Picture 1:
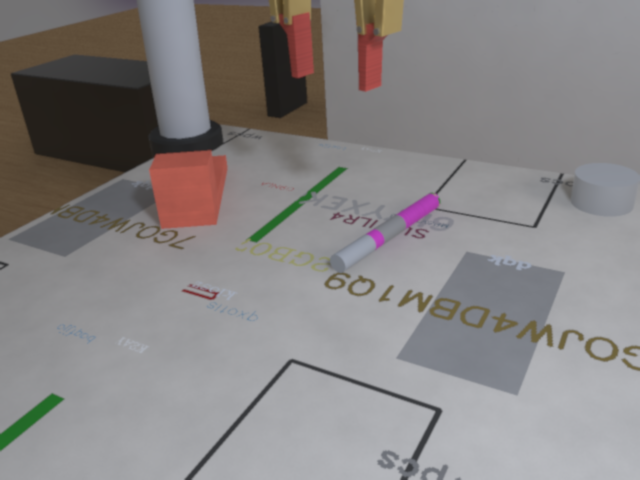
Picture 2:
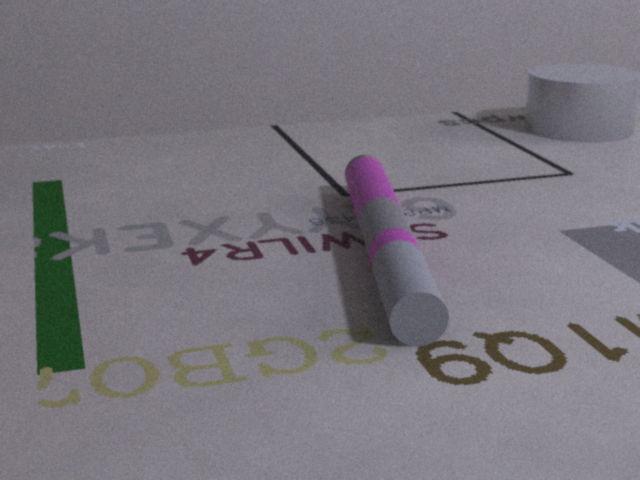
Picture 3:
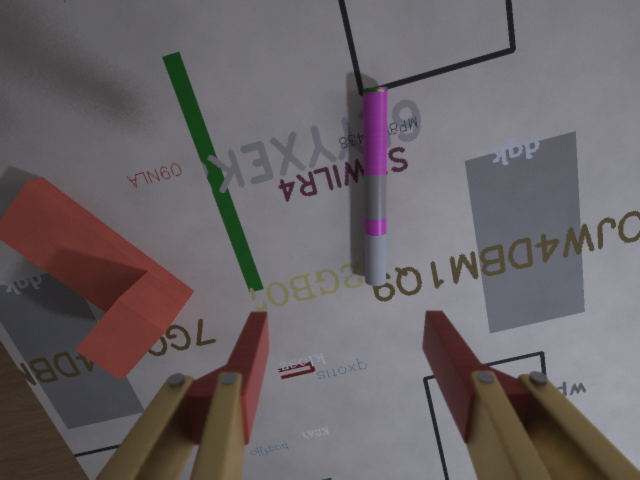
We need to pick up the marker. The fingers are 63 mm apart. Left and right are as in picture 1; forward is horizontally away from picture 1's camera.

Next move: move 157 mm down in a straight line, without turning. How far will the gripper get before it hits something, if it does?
About 126 mm
